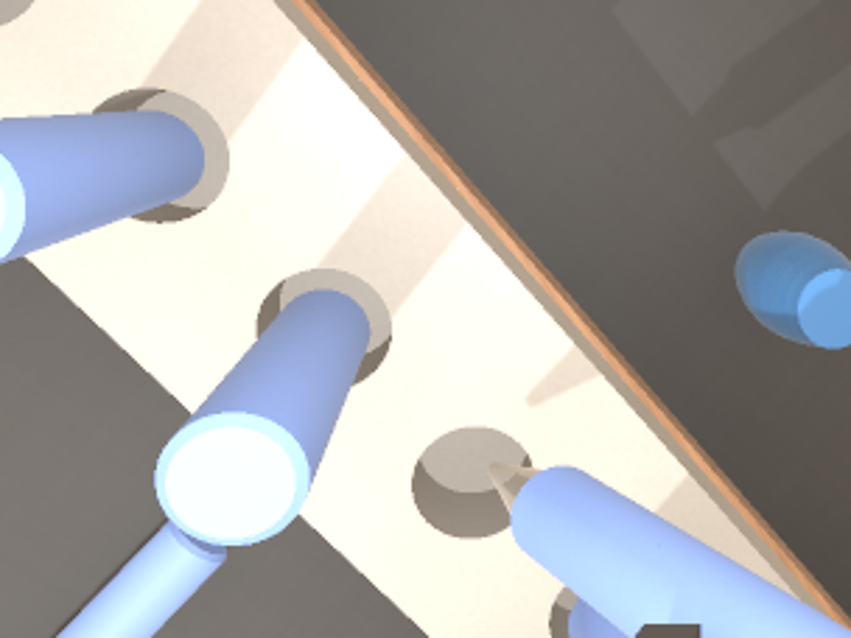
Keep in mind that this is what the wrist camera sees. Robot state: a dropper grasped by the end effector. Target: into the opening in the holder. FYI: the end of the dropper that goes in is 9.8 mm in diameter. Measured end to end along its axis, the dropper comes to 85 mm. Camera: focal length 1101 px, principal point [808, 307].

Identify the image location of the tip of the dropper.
[494, 469]
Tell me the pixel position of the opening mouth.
[474, 483]
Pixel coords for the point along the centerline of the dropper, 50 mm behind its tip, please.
[669, 591]
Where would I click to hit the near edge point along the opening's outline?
[472, 426]
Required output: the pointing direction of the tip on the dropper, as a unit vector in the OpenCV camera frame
[-0.59, -0.14, 0.79]
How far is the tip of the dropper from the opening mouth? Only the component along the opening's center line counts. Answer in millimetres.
11.3 mm
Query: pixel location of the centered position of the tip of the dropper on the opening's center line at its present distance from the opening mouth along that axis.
[474, 509]
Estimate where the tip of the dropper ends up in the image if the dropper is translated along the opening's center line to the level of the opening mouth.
[493, 445]
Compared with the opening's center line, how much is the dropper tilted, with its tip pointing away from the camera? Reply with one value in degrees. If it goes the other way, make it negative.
2
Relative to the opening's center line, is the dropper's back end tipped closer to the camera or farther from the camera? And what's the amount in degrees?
Closer, 2 degrees
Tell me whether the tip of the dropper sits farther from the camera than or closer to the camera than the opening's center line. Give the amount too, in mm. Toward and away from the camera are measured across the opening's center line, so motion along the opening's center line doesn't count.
Closer, 5.7 mm
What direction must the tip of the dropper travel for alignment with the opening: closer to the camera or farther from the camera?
Farther
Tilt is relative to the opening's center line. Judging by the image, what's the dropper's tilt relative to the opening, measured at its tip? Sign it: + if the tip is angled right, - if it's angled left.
-20°
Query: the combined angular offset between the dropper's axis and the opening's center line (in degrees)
20 degrees
